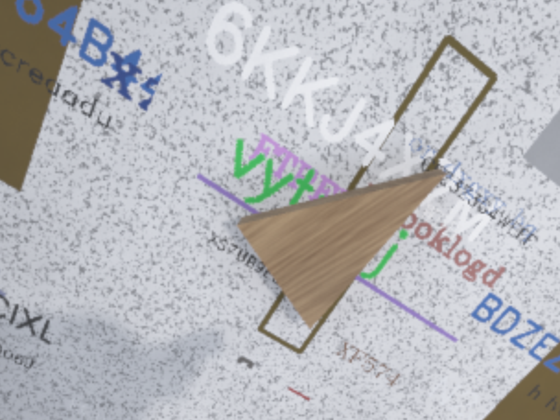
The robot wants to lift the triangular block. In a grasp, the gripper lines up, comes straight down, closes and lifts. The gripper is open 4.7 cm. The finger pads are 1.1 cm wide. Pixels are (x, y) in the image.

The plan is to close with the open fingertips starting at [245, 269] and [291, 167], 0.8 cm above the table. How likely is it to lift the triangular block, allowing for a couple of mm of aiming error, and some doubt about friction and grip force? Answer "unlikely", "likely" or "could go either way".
could go either way
